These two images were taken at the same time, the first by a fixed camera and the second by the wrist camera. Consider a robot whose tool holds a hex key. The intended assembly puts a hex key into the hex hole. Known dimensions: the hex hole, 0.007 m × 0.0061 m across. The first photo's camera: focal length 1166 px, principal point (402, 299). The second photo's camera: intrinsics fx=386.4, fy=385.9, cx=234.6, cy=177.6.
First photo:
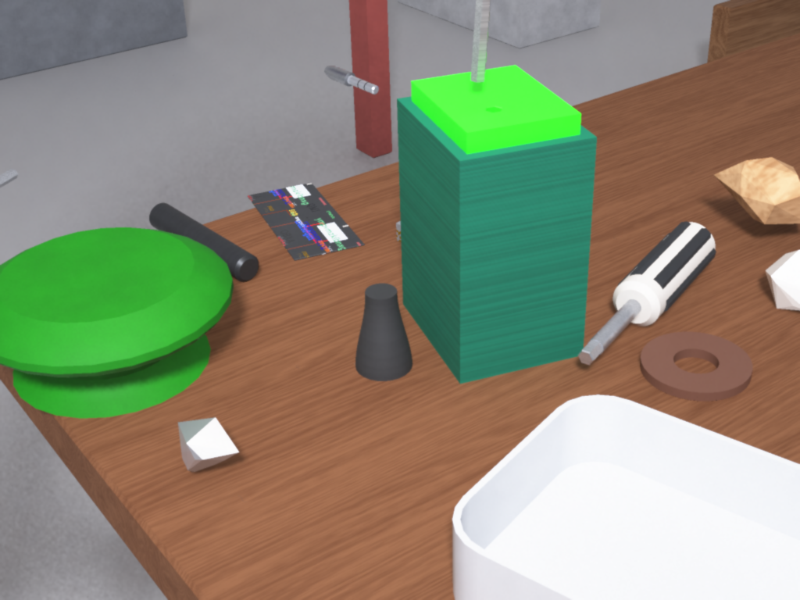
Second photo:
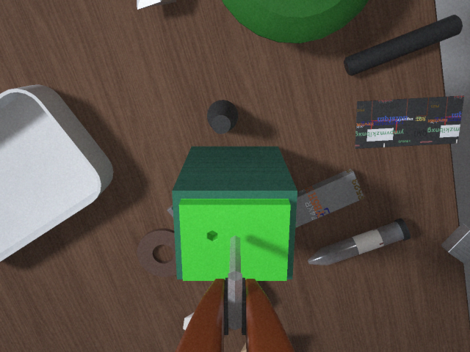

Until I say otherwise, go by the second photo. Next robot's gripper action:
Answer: Tilt the hex key's tail end 3.9° closer to the camera, pivoting on its tip. Shift the hex key 13.3 mm left and 2.5 mm farther from the camera. Then push it straight in.
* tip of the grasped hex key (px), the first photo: (477, 80)
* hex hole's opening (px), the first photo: (493, 109)
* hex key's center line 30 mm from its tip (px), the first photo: (482, 10)
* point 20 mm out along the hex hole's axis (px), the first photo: (494, 62)
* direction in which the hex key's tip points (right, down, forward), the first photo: [-0.04, 0.87, 0.49]
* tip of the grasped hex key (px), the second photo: (235, 240)
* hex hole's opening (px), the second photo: (212, 236)
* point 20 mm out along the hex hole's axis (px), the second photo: (210, 253)
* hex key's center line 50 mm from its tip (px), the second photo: (235, 299)
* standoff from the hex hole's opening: 8.0 mm
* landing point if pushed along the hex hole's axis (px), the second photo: (235, 233)
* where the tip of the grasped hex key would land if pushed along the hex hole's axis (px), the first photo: (477, 98)
